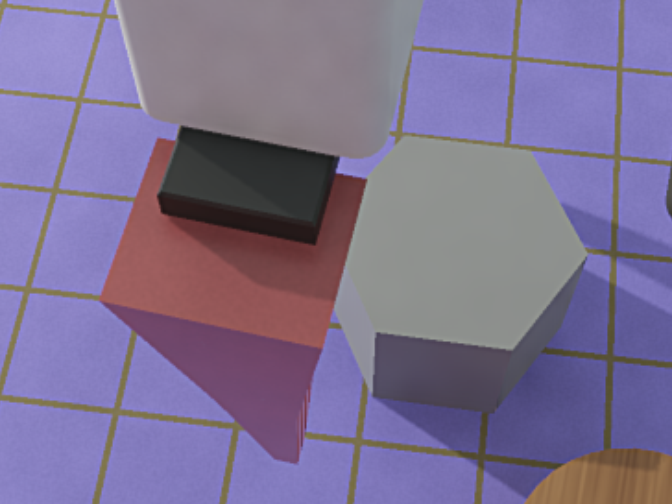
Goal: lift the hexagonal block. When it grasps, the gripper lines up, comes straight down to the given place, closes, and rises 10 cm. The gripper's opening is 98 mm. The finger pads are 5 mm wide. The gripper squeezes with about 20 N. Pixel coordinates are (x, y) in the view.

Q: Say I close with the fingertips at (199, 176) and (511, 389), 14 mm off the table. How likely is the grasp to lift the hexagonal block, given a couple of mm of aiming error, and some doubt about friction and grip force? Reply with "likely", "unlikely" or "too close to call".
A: too close to call
